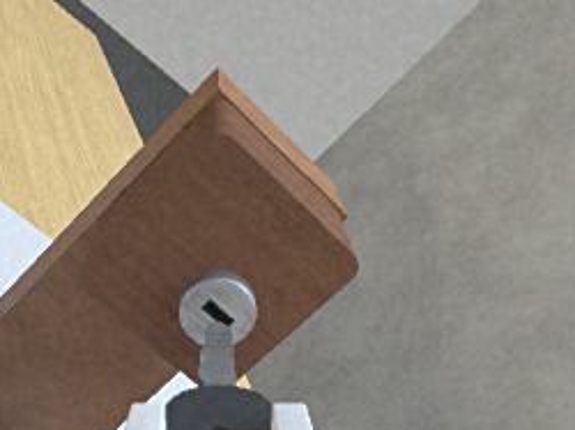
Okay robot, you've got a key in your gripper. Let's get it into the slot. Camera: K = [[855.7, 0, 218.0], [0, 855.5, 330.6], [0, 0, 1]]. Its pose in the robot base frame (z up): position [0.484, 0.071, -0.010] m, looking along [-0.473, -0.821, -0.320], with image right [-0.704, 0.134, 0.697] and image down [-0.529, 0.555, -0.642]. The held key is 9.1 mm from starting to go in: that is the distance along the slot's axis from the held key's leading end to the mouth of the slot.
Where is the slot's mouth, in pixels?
[217, 314]
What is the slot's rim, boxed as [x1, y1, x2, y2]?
[200, 298, 235, 329]
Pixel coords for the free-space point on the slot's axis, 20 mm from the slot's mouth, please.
[219, 353]
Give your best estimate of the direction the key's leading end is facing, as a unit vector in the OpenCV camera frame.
[-0.03, -0.45, 0.89]
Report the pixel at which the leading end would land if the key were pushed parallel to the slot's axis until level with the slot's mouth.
[213, 310]
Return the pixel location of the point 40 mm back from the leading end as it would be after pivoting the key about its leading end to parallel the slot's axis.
[215, 421]
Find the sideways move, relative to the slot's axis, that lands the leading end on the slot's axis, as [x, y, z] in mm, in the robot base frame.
[-1.5, 0.3, 0.0]
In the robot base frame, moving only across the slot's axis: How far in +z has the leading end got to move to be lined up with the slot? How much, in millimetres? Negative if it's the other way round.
0.0
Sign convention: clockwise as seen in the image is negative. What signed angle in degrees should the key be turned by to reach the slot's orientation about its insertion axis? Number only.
-44
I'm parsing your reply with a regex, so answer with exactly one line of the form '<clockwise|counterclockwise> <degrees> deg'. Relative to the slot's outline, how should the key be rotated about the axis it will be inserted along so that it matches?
clockwise 44 deg
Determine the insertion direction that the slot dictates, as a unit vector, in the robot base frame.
[-0.17, -0.99, 0.00]
